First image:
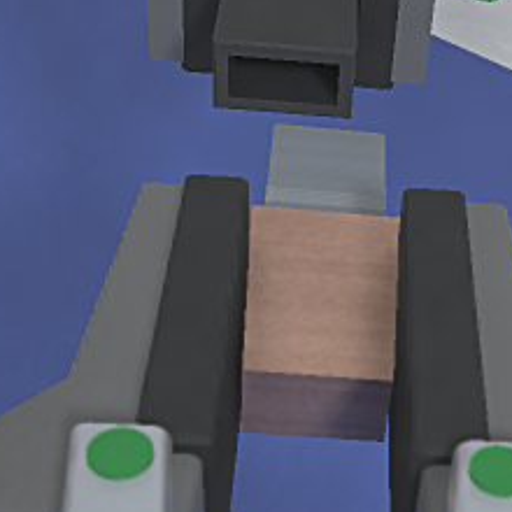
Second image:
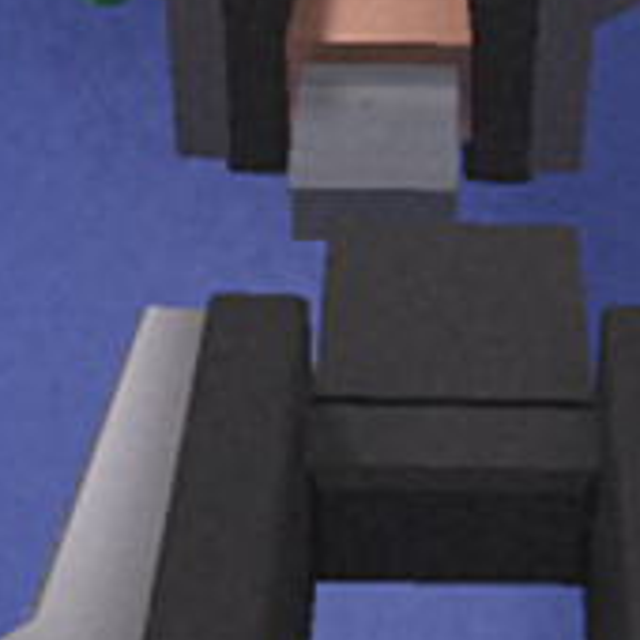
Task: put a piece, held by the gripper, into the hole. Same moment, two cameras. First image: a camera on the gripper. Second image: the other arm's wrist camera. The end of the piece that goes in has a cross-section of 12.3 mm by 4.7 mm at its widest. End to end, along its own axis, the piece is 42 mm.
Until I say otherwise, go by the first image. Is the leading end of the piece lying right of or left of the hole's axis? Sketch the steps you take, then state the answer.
Tip at (328,146), hole at (283,80)
Gap along the axis ≈ 10.7 mm
Pushed straight in, it lands at (330,98)
Its miss has a component of 48.5 px right
Scale that way ≈ 8.5 px/mm
Offset = 48.5 / 8.5 = 5.7 mm
Answer: Right
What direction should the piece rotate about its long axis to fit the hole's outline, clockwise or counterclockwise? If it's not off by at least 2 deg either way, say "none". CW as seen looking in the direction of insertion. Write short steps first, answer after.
Across its tip, its midline runs from (276,141) to (379,150)
Matched to the hole, that would run from (276,142) to (380,150)
So it's rolled about 1° clockwise
Answer: none
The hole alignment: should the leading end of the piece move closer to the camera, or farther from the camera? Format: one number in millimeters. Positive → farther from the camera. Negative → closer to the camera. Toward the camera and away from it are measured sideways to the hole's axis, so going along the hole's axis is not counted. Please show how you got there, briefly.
The first image: tip at (328,146), hole at (283,80)
The second image: tip at (373,215), hole at (451,276)
Let g be the gap along the axis, d the offset away from the first image's camera, and s the offset to the right in the first image
s ≈ 5.7 mm
In the first image it looks 6.3 mm out along the axis: 0.48 g + 0.88 d - 0.04 s = 6.3
In the second image it looks 4.4 mm out along the axis: 0.54 g - 0.84 d = 4.4
Solving: g = 10.7 mm, d = 1.6 mm
Answer: -1.6
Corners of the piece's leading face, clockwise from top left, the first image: (277,123), (382,133), (377,167), (275,158)
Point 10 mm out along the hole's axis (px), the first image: (278,125)
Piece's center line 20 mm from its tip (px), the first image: (323,252)
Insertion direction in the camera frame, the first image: [-0.02, -0.70, 0.72]
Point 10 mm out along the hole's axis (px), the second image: (451,200)
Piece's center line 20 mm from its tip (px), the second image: (380,85)
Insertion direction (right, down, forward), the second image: [0.03, 0.68, -0.73]
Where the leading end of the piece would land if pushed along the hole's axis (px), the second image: (368,296)
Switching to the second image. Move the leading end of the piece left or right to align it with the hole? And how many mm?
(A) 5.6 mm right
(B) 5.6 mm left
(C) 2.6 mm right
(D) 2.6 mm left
A
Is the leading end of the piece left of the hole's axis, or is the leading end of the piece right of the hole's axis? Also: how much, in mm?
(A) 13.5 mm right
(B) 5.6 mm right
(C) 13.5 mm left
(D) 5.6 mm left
D
